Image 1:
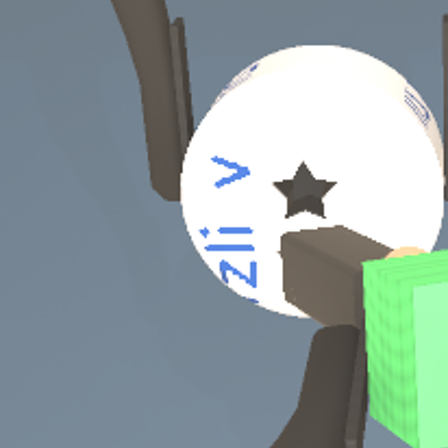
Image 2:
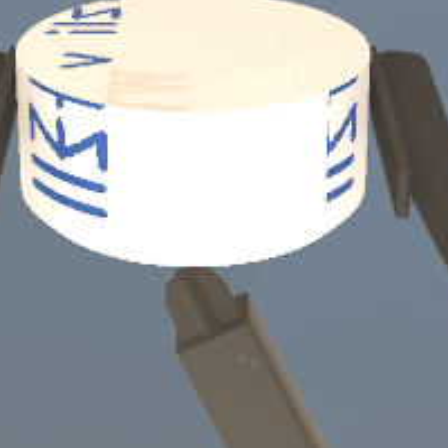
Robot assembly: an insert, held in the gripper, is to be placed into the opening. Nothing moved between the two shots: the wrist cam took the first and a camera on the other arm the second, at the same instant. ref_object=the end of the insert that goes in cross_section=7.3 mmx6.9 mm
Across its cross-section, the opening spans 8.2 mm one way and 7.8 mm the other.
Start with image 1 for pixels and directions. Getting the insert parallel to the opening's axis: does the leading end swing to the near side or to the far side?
near side
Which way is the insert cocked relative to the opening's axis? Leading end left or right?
left
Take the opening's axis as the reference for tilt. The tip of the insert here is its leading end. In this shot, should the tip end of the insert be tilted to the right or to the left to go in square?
It should be tilted to the right.
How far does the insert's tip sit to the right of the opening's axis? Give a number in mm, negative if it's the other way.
1.5
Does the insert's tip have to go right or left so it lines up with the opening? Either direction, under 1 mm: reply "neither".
left
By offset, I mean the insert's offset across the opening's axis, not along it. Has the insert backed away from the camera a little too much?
Yes
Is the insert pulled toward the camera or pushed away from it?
pushed
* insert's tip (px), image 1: (297, 253)
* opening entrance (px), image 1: (304, 192)
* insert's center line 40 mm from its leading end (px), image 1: (430, 327)
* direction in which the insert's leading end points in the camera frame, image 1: [-0.41, -0.20, 0.89]
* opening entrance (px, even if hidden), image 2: (185, 198)
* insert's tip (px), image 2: (185, 271)
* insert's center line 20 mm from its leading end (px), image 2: (265, 423)
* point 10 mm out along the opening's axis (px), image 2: (185, 282)
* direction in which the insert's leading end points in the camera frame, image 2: [-0.45, -0.88, -0.13]
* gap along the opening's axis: 11.2 mm
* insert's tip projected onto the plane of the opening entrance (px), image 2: (185, 179)
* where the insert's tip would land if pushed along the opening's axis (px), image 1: (306, 224)
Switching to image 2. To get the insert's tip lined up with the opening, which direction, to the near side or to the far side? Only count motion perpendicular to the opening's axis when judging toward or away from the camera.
near side
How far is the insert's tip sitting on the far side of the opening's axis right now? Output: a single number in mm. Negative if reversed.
4.6
